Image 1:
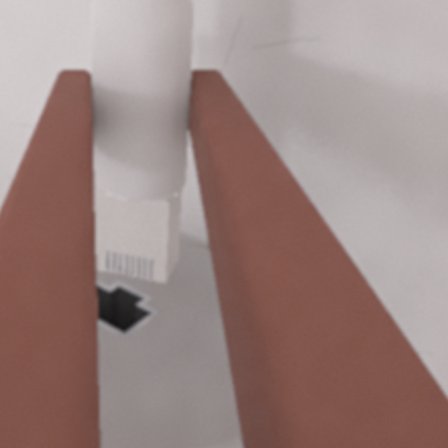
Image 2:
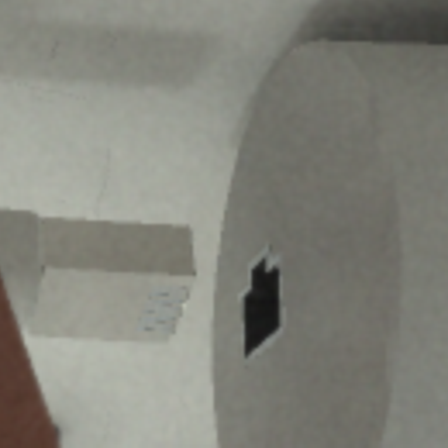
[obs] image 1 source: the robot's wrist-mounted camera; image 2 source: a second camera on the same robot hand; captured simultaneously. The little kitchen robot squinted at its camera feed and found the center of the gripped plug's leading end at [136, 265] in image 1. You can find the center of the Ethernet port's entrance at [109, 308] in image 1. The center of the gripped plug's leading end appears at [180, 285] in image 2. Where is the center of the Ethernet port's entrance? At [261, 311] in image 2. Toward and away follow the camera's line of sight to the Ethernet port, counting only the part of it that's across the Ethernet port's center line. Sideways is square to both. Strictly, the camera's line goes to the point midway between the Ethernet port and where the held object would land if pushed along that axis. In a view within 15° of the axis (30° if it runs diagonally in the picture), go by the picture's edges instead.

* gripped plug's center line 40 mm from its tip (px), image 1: [142, 25]
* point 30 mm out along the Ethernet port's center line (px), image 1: [113, 147]
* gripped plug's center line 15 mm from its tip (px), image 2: [32, 276]
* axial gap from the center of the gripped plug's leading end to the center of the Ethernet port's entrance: 10 mm
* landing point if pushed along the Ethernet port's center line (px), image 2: [273, 287]
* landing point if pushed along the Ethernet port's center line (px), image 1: [134, 314]
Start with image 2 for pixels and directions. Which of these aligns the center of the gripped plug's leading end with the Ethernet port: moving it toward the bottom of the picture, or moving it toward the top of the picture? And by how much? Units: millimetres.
down, 3 mm
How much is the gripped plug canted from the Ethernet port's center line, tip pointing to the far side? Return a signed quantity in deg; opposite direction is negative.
-2
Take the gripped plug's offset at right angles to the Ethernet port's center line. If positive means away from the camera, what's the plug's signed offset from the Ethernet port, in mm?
-3 mm
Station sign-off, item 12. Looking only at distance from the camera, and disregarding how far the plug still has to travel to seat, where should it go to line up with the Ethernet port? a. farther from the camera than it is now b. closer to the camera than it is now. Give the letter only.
a
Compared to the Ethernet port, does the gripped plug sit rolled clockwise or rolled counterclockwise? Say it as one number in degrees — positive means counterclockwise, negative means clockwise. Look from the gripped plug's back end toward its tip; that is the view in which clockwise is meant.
20
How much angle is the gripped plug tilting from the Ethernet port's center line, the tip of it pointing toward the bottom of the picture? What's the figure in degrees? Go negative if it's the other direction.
1
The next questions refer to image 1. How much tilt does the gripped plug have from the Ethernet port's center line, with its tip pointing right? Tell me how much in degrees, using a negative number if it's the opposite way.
0
